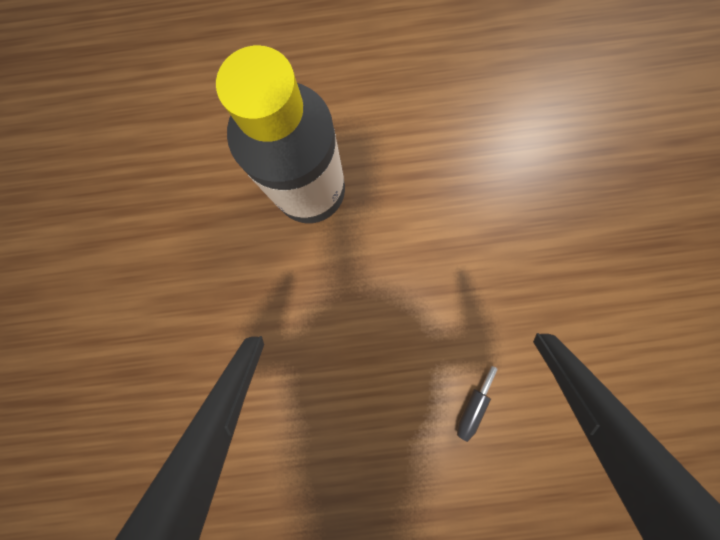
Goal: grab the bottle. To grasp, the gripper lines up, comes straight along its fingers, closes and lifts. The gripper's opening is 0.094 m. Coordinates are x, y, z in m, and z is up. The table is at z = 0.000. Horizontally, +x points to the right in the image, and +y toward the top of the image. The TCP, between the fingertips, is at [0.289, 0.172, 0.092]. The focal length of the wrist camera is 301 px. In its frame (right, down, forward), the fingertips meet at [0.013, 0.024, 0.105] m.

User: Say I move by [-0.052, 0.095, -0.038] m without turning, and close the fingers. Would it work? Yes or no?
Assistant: Yes

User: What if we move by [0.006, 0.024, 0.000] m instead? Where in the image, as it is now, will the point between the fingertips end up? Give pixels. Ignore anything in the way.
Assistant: [413, 269]
